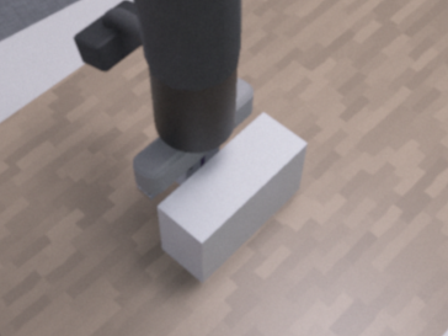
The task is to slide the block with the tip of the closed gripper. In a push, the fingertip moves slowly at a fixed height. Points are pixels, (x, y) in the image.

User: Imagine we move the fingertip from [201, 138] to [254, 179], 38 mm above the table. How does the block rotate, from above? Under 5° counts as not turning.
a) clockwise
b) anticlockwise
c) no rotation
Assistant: a

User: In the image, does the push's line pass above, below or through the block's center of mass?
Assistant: Above it

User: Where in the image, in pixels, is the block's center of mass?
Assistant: [233, 197]

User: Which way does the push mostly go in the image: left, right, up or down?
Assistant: right
